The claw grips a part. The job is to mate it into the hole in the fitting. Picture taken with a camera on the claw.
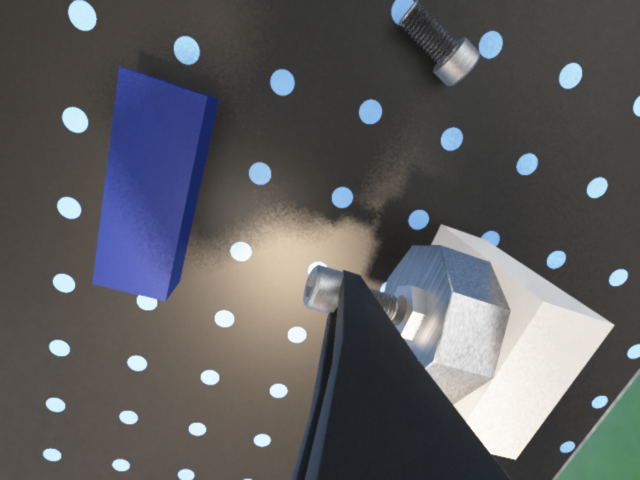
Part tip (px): [391, 308]
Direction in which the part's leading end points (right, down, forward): [0.93, 0.29, 0.23]
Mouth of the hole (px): [399, 310]
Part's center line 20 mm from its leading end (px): [341, 294]
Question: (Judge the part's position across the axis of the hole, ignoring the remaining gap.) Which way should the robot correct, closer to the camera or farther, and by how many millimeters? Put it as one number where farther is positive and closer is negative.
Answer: -2.8 mm
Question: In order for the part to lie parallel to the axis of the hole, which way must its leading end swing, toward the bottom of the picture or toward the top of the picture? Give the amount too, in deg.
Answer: 0.9° down
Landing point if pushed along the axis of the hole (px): [395, 309]
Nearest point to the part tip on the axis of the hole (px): [394, 308]
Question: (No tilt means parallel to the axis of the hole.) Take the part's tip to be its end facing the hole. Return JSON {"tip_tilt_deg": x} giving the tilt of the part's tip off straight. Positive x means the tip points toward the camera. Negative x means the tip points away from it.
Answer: {"tip_tilt_deg": -3.9}
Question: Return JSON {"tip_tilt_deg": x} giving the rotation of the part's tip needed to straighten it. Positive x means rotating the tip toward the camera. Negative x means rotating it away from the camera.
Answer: {"tip_tilt_deg": 3.9}
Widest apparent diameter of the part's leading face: 26 px
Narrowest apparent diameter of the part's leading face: 13 px
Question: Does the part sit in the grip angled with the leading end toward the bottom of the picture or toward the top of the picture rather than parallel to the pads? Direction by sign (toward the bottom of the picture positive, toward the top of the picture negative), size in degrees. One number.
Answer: 1.5
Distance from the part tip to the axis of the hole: 2.8 mm
